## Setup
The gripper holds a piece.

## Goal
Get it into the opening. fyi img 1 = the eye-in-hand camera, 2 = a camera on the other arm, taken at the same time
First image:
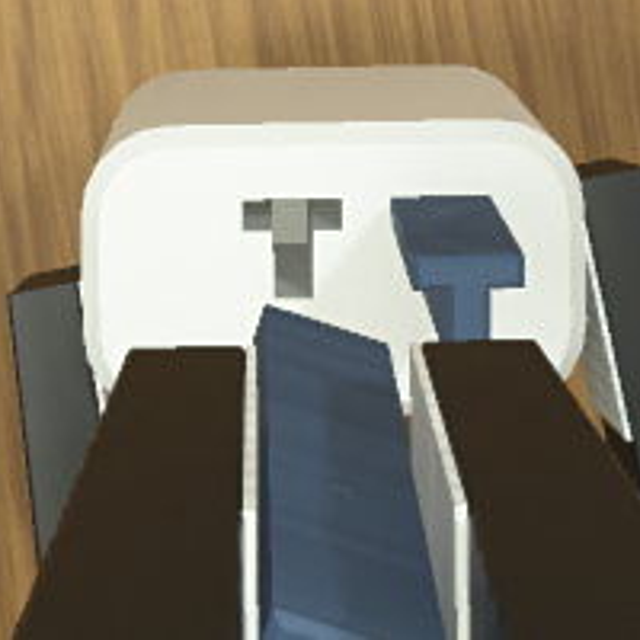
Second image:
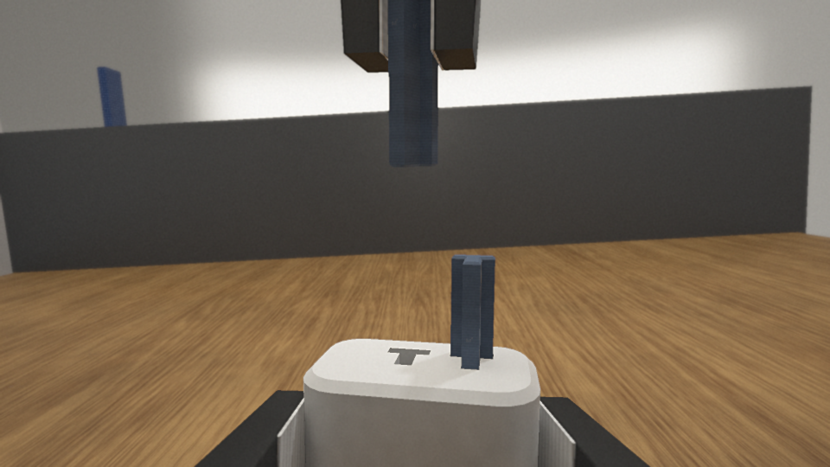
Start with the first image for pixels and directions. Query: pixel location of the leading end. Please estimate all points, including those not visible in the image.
(305, 381)

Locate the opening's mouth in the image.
(293, 249)

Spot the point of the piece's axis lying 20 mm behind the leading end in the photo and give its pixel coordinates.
(315, 503)

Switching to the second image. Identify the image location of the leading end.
(408, 166)

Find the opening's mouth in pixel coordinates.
(406, 356)

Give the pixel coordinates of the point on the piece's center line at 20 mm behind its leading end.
(407, 70)

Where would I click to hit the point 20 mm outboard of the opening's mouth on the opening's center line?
(406, 269)

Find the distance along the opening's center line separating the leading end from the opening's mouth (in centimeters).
4.24

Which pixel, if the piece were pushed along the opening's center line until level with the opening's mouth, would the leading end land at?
(407, 355)

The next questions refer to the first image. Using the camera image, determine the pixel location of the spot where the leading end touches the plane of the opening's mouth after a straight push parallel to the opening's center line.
(294, 239)

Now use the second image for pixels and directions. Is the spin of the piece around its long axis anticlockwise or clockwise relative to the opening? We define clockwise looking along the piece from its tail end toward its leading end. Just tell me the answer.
Clockwise

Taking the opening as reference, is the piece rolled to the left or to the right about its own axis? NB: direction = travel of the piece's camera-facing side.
Left

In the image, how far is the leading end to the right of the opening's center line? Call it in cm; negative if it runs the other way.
+0.03

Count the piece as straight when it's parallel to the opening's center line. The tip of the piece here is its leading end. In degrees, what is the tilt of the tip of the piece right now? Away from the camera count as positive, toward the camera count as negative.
+3°

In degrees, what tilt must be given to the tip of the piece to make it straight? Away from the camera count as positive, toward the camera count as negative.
-3°

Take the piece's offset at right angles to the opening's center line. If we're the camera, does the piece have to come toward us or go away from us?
toward us

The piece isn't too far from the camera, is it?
Yes, it is.

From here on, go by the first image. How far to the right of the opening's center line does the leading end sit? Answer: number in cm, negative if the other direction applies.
+0.01
